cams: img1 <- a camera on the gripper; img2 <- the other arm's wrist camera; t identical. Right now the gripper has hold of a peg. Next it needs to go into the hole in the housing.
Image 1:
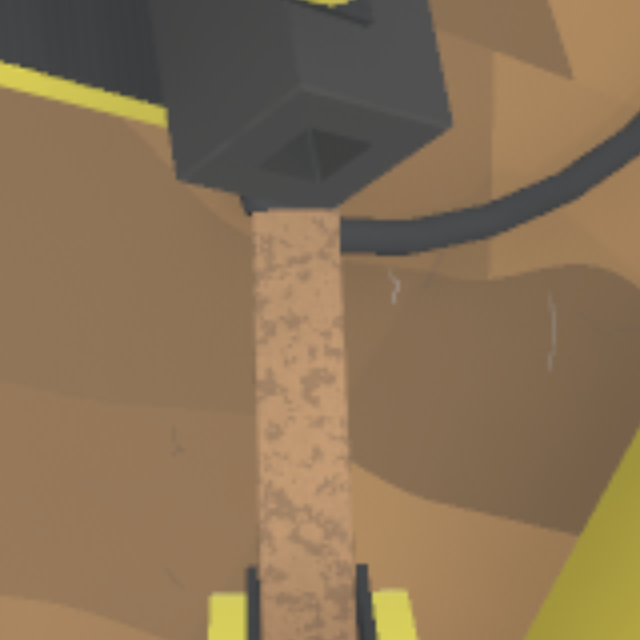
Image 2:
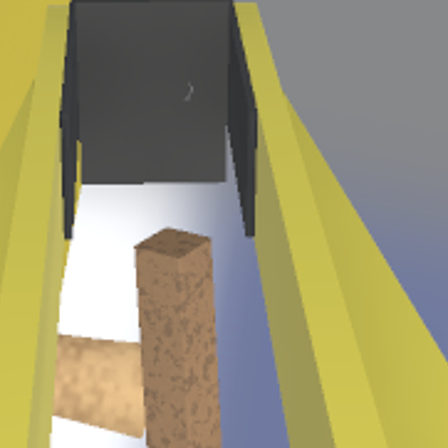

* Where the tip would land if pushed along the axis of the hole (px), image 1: (276,129)
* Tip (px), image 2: (172,242)
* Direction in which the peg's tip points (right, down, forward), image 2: [-0.06, -0.98, -0.19]
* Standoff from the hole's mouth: 11.5 mm
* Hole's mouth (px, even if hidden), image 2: (151,147)
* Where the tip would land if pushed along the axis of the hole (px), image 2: (172,174)
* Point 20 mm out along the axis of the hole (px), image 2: (152,261)
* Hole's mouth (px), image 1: (314,156)
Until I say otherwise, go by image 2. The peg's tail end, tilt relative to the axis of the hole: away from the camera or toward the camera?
Toward
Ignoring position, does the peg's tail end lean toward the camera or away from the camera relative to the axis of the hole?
Toward
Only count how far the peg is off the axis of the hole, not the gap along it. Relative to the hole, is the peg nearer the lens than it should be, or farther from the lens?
Nearer
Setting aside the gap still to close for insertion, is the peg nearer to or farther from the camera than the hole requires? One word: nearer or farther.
nearer
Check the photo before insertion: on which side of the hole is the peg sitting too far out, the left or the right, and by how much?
The right, 3.0 mm
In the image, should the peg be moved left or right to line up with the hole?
Left
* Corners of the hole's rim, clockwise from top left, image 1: (255,167), (308,127), (374,144), (320,183)
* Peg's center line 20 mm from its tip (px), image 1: (300,416)
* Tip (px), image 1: (295,235)
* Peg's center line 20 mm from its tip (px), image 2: (179,368)
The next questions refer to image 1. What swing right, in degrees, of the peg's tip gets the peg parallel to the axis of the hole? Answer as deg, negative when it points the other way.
-7
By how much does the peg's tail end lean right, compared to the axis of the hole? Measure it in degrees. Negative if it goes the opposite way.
-7
